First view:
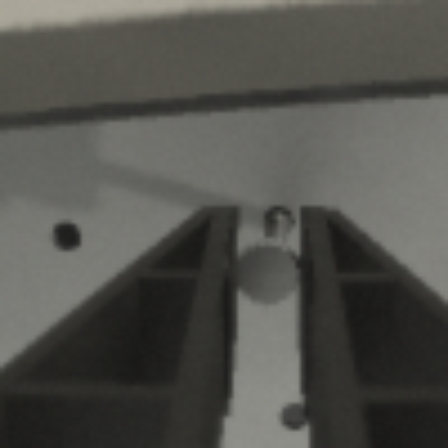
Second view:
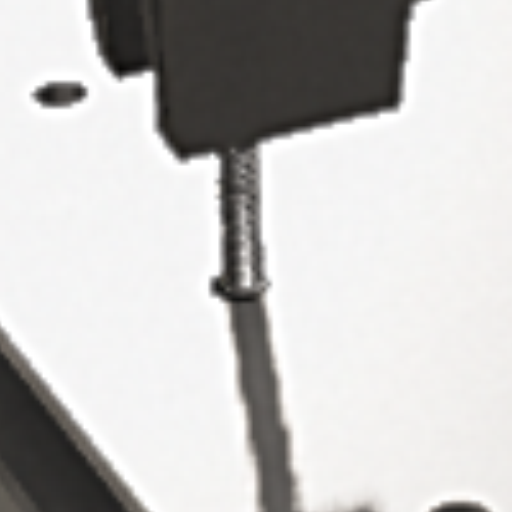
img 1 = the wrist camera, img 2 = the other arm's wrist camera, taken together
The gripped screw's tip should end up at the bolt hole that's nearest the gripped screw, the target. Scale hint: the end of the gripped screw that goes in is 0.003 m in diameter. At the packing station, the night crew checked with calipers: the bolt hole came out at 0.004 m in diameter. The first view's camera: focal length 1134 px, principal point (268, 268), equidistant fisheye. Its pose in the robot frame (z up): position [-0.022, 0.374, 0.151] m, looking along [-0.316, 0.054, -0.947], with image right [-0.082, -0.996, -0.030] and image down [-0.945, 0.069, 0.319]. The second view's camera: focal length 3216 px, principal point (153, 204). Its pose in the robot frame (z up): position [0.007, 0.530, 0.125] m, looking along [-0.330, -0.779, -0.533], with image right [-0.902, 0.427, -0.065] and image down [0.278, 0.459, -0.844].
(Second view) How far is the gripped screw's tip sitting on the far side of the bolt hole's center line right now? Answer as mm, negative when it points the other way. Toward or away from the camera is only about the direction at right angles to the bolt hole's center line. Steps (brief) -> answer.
The second view: leading end at (243, 281), bolt hole at (238, 285)
The first view: leading end at (278, 224), bolt hole at (278, 221)
Let g be the gap along the axis, d the offset away from the second view's camera, and s the offset to the right in the second view
s ≈ 0.3 mm
In the second view it looks 0.2 mm out along the axis: 0.83 g + 0.56 d = 0.2
In the first view it looks 0.0 mm across the axis (right is positive): 0.96 d - 0.27 s = 0.0
Solving: g = 0.2 mm, d = 0.1 mm
So: +0.1
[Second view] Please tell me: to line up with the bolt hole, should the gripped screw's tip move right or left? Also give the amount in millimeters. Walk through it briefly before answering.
Leading end at (243, 281), bolt hole at (238, 285)
Gap along the axis ≈ 0.2 mm
Pushed straight in, it lands at (243, 283)
Its miss has a component of 4.6 px right
Scale that way ≈ 16.17 px/mm
Offset = 4.6 / 16.17 = 0.3 mm
So: 0.3 mm left
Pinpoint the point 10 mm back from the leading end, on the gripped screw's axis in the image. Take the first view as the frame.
(272, 247)
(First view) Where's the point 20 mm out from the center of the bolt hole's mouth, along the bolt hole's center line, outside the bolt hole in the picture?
(274, 272)
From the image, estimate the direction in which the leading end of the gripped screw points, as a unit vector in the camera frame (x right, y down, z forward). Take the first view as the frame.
[0.07, -0.32, 0.95]
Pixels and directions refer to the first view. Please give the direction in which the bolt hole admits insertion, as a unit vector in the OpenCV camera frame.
[0.03, -0.32, 0.95]
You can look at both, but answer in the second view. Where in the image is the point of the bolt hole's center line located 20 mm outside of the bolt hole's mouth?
(221, 1)
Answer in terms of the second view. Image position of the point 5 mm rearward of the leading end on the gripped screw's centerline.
(240, 214)
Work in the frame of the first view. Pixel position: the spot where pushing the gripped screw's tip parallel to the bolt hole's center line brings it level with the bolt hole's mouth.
(278, 223)
